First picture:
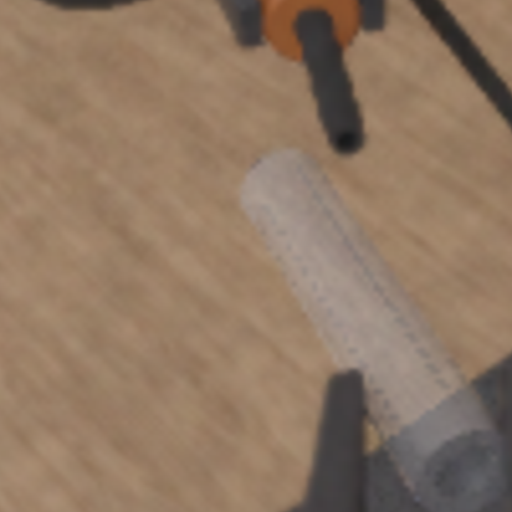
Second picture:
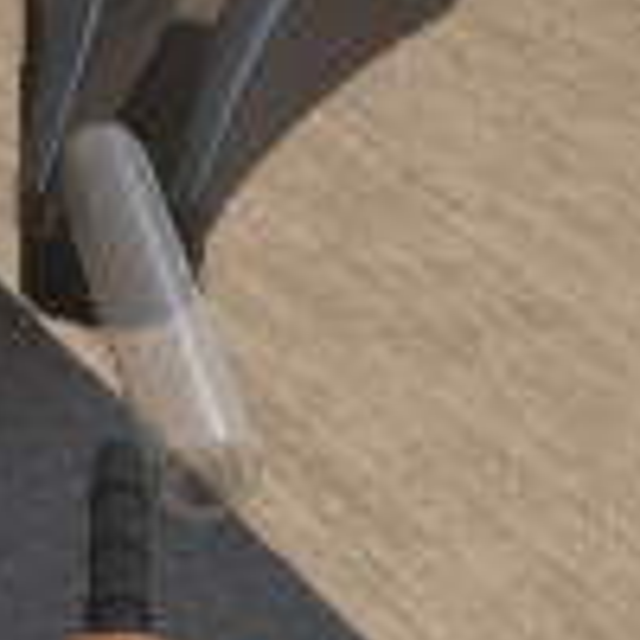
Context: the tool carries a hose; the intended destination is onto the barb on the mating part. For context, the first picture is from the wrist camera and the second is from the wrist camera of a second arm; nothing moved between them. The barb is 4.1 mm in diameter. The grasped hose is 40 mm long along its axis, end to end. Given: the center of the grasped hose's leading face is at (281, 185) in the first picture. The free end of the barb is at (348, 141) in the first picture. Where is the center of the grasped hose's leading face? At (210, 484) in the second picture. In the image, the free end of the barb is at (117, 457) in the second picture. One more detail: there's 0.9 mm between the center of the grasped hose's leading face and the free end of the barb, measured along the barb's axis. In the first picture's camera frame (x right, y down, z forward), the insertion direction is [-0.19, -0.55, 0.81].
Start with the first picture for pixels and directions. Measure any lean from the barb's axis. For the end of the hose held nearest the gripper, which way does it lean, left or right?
right

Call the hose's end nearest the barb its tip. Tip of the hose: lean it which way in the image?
Right

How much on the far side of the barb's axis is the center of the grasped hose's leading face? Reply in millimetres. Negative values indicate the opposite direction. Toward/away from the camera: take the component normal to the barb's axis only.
+2.2

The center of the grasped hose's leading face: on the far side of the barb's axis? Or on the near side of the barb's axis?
Far side

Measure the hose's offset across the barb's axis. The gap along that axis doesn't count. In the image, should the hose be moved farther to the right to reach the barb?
Yes
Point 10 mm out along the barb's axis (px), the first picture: (367, 206)
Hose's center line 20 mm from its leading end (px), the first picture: (361, 310)
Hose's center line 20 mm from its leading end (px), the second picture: (150, 309)
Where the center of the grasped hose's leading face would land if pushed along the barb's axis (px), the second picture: (210, 492)
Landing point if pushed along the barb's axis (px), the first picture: (279, 180)
